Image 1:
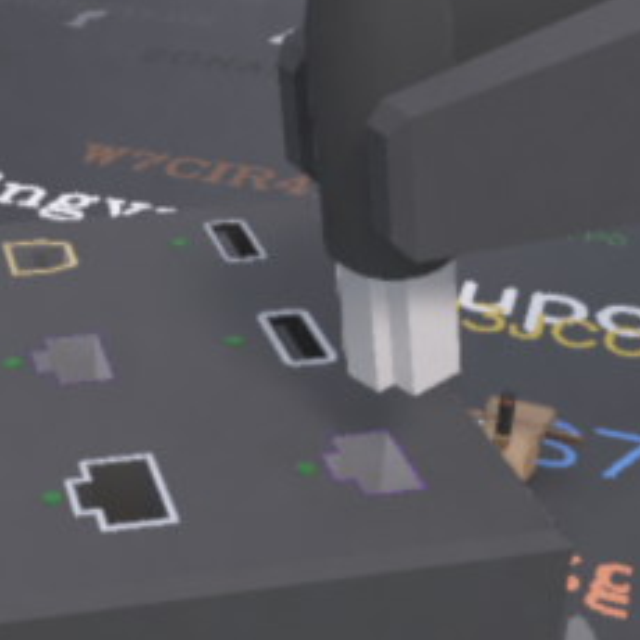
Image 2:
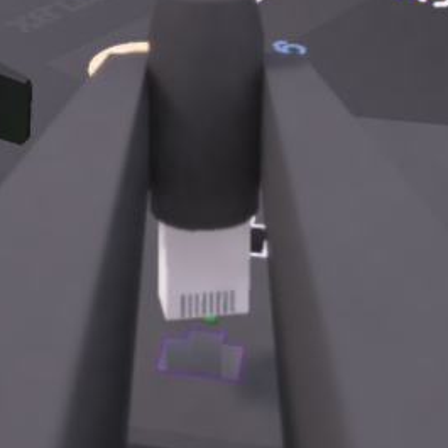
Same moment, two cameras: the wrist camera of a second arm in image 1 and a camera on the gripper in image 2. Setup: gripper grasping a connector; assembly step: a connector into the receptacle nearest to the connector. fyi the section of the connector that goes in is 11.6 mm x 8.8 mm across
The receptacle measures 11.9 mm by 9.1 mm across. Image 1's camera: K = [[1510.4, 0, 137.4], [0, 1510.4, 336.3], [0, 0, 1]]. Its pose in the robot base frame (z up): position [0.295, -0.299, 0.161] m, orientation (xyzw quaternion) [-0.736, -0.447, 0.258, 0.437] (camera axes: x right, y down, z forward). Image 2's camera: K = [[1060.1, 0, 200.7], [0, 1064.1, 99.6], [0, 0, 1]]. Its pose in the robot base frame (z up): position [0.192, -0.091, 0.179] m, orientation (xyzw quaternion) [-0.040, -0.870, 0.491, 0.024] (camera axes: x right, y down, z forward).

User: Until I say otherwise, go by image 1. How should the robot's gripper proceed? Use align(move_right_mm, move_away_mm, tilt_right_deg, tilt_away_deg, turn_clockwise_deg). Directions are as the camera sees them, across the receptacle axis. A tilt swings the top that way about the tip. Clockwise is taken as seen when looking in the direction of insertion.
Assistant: align(-1.6, -1.5, 9, 5, 21)
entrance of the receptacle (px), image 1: (376, 462)
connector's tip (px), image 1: (401, 364)
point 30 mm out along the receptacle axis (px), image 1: (401, 224)
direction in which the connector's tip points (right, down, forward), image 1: [0.15, 0.83, 0.53]
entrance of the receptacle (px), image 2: (200, 357)
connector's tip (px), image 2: (203, 304)
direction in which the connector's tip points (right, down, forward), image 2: [-0.01, 0.93, 0.36]
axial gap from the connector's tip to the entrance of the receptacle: 1.24 cm
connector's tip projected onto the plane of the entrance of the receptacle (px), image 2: (202, 368)
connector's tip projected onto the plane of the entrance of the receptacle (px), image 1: (391, 457)
